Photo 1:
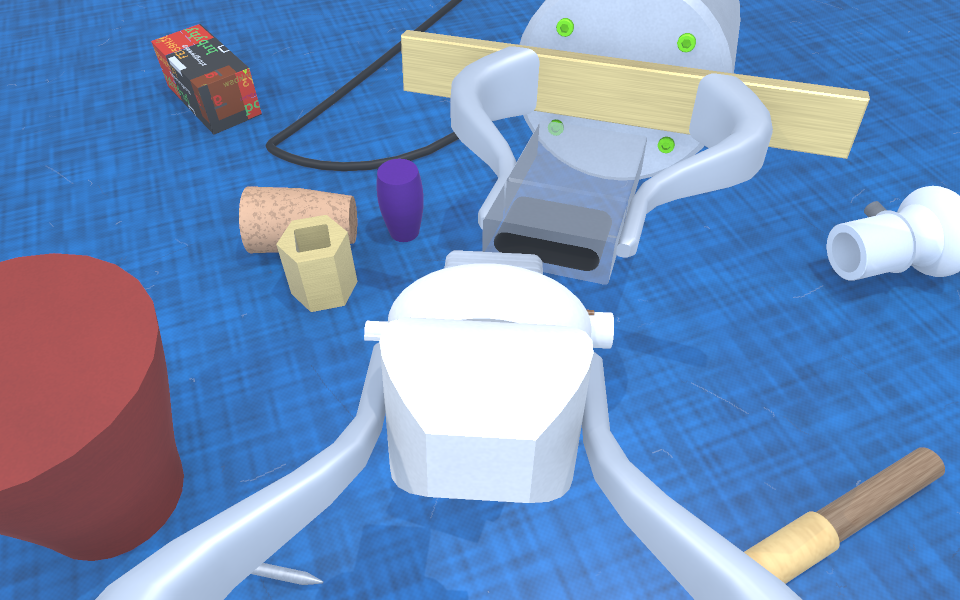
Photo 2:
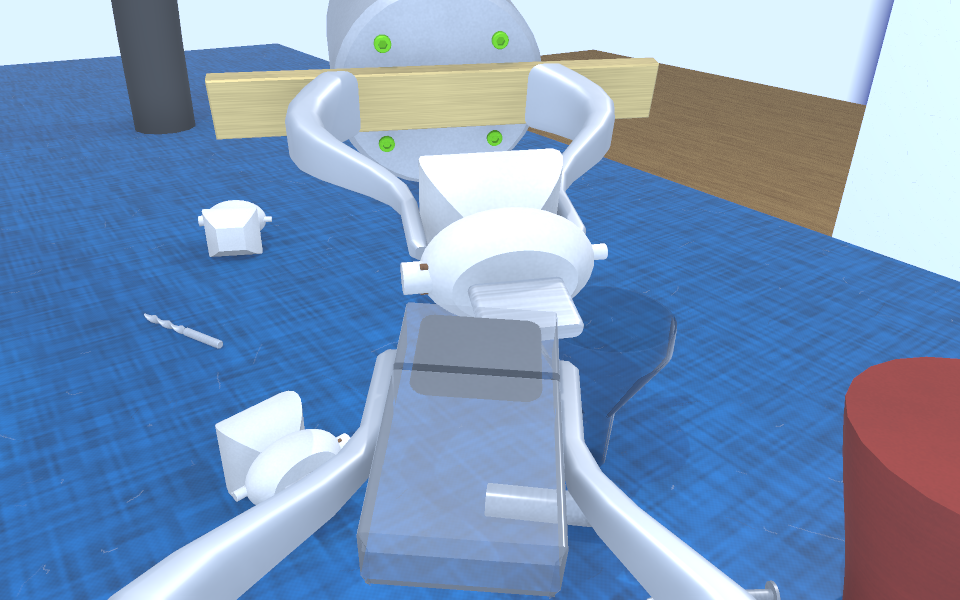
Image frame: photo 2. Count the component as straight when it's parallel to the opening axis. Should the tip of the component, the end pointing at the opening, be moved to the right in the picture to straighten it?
No
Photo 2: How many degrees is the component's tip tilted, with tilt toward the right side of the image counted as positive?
14°
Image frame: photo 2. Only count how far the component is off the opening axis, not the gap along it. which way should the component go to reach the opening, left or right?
left
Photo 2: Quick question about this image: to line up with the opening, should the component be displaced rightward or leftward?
It should be displaced leftward.
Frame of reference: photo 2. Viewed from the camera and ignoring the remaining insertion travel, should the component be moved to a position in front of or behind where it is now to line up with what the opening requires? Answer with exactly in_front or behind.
in_front
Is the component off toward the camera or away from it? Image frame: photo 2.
away
